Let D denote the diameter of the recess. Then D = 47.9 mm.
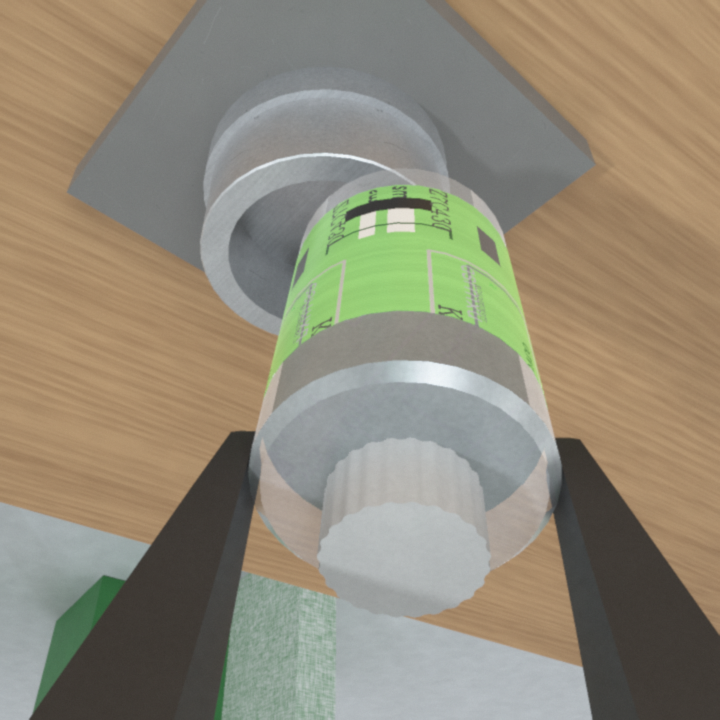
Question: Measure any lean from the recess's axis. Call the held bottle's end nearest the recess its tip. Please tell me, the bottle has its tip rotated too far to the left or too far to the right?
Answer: Too far to the right.
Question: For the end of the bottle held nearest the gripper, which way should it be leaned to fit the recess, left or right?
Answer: right
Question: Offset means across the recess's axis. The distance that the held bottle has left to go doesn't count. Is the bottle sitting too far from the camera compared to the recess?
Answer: No
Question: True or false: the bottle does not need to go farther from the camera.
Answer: False
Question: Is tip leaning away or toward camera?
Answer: away
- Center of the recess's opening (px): (325, 261)
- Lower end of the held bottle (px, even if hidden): (402, 264)
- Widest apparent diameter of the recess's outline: 194 px
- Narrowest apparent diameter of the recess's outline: 146 px
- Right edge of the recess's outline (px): (422, 259)
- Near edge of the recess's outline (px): (320, 180)
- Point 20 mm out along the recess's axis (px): (324, 319)
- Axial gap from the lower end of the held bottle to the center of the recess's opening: 15 mm
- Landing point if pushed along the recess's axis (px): (399, 221)
